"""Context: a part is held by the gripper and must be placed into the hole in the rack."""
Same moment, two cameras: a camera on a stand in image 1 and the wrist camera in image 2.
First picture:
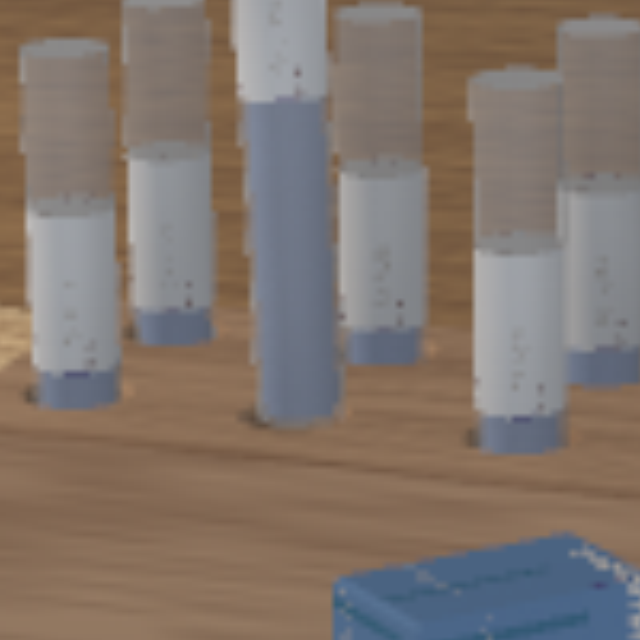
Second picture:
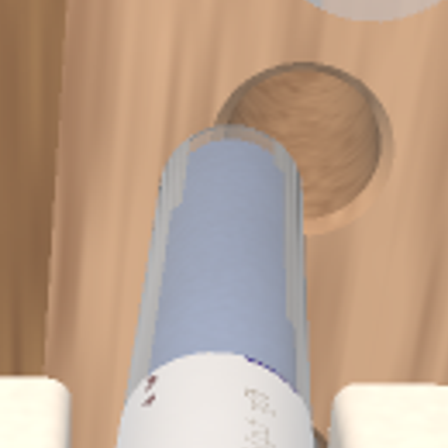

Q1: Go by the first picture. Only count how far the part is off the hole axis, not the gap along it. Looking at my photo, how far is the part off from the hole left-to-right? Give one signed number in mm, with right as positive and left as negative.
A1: +0.8 mm

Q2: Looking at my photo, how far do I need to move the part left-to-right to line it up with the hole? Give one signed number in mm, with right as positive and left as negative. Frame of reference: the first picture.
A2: -0.8 mm

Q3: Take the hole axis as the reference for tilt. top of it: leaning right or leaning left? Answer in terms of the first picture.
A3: left

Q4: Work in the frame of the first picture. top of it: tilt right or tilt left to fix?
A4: right

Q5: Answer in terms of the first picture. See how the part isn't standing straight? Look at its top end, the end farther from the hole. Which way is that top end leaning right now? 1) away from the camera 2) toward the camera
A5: 1

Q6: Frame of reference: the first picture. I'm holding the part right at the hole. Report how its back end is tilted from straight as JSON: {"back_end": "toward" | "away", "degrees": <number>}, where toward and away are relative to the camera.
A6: {"back_end": "away", "degrees": 2}

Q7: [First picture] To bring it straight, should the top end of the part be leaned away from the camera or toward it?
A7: Lean it 2 degrees toward the camera.

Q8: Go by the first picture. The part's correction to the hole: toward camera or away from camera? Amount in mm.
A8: Away from camera, 5.3 mm.

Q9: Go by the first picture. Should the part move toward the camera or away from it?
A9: away

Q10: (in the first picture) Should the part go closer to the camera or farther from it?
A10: Farther
